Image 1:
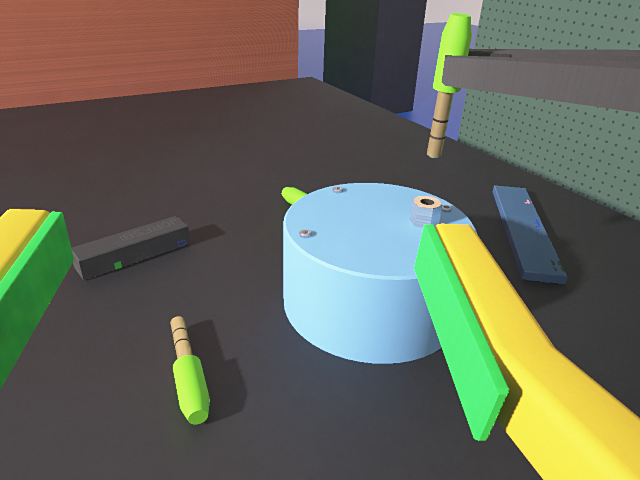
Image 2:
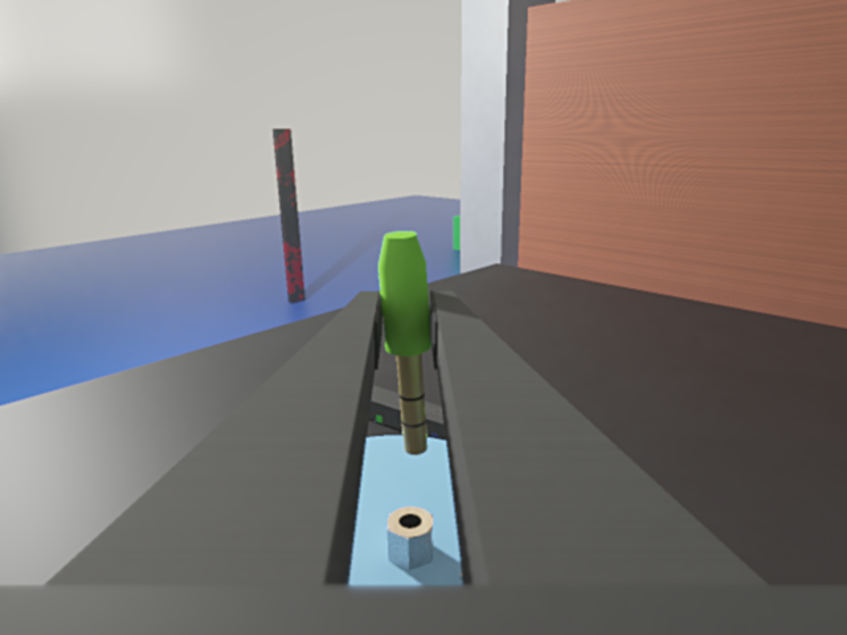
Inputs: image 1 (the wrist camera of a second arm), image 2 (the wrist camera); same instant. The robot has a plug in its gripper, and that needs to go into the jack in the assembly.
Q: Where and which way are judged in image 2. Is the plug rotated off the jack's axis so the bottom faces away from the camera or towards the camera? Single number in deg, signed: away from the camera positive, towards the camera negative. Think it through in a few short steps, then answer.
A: If it were straight, the plug would be seen about 58° from end-on
It's seen about 57° from end-on
Its tail end leans 58 - 57 = 1° towards the camera, so its bottom points away from the camera
Answer: 1
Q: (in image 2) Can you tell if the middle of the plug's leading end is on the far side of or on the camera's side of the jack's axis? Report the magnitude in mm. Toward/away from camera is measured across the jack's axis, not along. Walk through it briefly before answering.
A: Image 2: bottom at [416, 451], jack at [410, 521]
Image 1: bottom at [433, 156], jack at [427, 201]
Let g be the gap along the axis, d the offset away from image 2's camera, and s the offset to the right in image 2
s ≈ 2.0 mm
In image 2 it looks 17.3 mm out along the axis: 0.79 g + 0.61 d = 17.3
In image 1 it looks -0.4 mm across the axis (right is positive): -1.0 d - 0.02 s = -0.4
Solving: g = 21.6 mm, d = 0.4 mm
Answer: 0.4 mm to the far side
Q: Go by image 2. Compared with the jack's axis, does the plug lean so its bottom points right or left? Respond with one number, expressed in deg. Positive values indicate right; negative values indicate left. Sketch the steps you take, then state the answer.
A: Bottom at [416, 451]
50 mm back along its center line: [402, 268]
If it were straight, that would be at [412, 266]
The difference has a component of 9.6 px left
At about 4.27 px/mm, that's 9.6 / 4.27 = 2.2 mm
Its tail end leans asin(2.2 / 50) = 3° that way, so its bottom points right
Answer: 3
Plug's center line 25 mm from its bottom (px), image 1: [444, 100]
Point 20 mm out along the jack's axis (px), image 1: [433, 161]
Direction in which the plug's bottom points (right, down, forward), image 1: [-0.05, 0.83, 0.56]
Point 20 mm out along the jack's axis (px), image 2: [408, 457]
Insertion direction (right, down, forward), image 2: [0.02, 0.95, 0.32]
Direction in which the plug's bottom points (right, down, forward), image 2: [0.07, 0.93, 0.35]
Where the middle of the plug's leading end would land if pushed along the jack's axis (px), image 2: [417, 520]
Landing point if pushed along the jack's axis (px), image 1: [426, 199]
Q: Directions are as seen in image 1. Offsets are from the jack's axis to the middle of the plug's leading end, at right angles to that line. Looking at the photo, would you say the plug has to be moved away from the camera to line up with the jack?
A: No
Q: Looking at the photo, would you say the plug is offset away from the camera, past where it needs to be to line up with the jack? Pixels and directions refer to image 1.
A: Yes
